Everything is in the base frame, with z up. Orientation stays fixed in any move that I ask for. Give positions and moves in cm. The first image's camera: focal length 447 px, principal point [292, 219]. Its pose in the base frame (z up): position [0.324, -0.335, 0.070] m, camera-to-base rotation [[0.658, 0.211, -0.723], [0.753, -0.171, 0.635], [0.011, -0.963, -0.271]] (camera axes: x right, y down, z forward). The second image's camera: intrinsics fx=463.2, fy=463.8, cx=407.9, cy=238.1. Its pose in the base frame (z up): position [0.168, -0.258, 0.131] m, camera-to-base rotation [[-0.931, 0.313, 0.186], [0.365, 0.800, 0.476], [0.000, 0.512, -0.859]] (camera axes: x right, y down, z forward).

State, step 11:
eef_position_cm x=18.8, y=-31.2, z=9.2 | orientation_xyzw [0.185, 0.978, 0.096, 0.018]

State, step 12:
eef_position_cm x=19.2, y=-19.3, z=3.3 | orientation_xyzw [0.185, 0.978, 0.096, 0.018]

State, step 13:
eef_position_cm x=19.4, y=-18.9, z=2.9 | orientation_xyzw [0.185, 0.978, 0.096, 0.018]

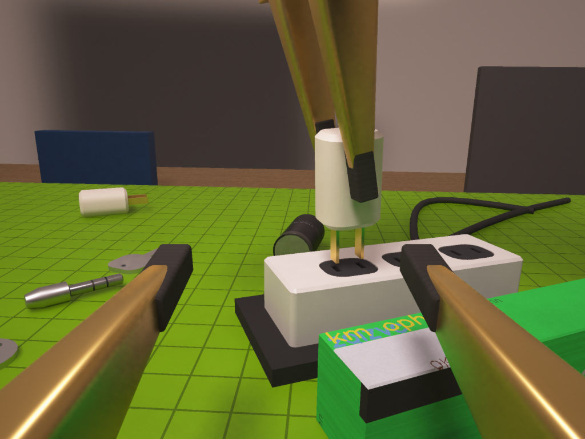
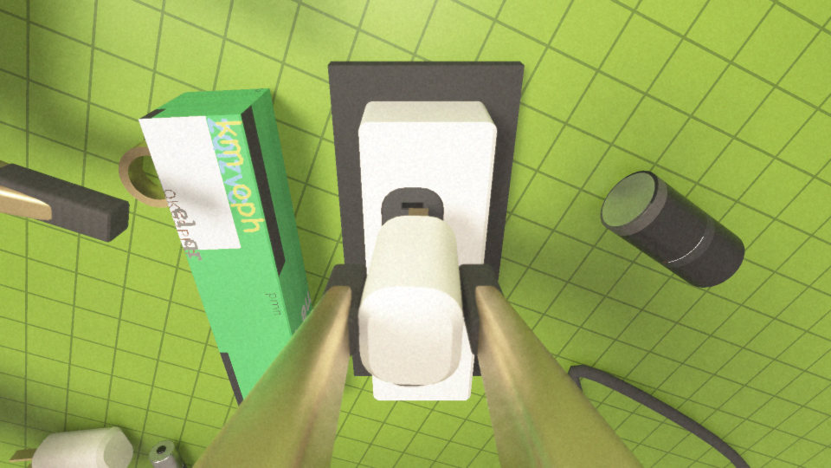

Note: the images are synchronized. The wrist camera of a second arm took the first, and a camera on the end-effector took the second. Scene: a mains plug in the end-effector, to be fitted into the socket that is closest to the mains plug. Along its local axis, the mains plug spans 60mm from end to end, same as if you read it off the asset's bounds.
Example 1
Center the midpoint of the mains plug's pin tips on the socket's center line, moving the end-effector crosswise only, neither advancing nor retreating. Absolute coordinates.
x=19.6, y=-19.0, z=2.9
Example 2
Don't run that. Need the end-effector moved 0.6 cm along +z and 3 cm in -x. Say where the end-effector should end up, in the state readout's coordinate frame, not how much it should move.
x=16.4, y=-18.9, z=3.5
